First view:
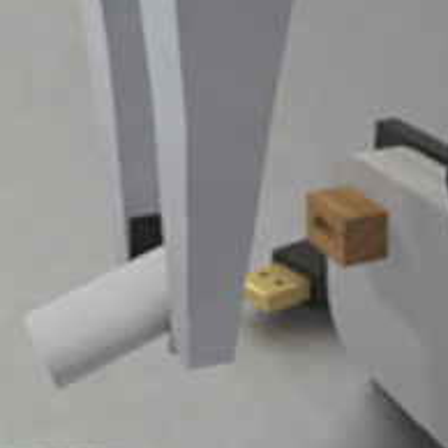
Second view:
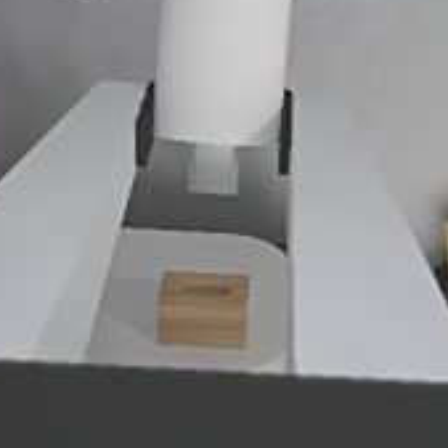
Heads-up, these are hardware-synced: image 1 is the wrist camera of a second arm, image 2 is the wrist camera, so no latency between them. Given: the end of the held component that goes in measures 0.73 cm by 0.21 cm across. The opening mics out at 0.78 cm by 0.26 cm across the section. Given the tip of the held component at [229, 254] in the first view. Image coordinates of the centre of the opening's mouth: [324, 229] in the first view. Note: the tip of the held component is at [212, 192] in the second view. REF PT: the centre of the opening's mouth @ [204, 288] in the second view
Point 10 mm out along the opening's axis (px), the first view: [267, 240]
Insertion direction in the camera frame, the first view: [0.91, -0.16, 0.39]
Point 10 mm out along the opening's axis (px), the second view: [206, 234]
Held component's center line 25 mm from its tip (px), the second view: [224, 20]
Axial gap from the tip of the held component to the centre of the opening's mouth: 16.3 mm
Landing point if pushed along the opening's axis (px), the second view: [209, 283]
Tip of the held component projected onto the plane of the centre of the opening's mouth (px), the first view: [322, 236]
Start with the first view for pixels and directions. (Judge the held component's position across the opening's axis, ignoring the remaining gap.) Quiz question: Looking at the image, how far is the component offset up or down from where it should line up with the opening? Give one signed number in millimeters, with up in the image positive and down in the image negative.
-1.1 mm
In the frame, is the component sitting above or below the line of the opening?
Below
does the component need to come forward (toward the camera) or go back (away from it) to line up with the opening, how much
forward, 1.2 mm
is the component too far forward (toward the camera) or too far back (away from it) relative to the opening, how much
too far back, 1.2 mm
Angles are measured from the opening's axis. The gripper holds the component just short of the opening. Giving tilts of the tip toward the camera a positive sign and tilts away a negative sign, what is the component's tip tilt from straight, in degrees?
+9°
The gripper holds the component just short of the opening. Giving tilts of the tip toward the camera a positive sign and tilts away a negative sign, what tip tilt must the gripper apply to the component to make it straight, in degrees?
-9°
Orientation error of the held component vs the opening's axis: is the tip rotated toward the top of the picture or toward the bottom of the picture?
Up
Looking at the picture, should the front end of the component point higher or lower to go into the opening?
lower
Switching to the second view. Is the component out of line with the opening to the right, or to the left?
right
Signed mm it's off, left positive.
-0.7 mm
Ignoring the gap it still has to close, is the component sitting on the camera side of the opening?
No
